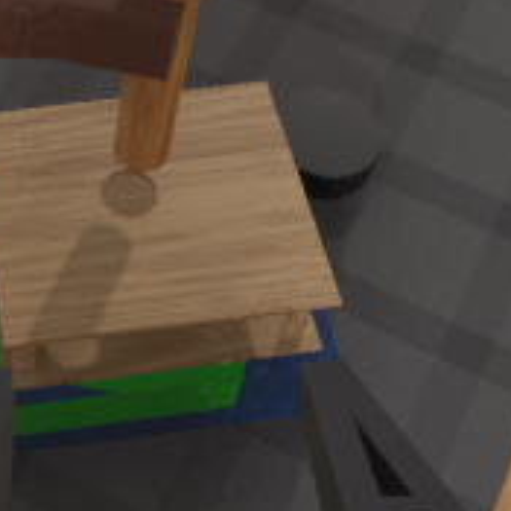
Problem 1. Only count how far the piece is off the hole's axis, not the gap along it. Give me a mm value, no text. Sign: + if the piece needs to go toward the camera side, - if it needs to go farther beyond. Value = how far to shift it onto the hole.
3
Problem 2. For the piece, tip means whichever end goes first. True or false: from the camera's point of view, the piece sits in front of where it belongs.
False
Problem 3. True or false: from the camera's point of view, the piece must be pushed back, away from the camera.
False
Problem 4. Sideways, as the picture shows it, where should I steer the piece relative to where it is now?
Further left
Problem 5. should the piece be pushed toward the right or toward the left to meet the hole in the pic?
toward the left
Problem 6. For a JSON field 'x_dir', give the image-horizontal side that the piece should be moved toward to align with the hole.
left
